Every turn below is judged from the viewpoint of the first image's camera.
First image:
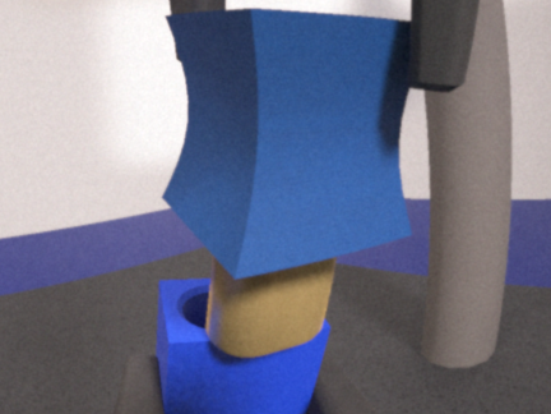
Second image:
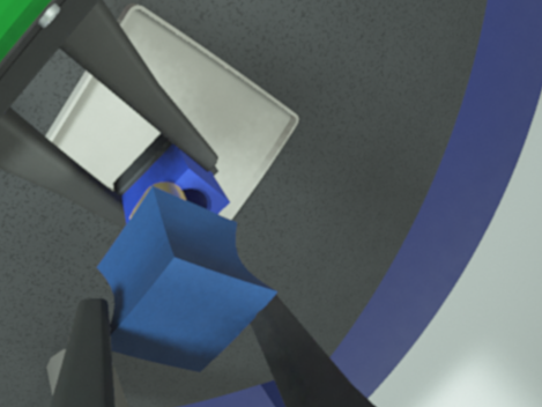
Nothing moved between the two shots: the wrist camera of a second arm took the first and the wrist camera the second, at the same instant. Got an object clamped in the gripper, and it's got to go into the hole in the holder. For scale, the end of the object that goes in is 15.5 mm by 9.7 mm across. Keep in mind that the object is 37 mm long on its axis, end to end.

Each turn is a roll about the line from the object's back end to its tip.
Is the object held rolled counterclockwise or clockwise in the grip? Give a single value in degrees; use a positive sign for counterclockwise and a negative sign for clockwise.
-26.9
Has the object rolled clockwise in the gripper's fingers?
yes
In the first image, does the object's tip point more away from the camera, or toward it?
away
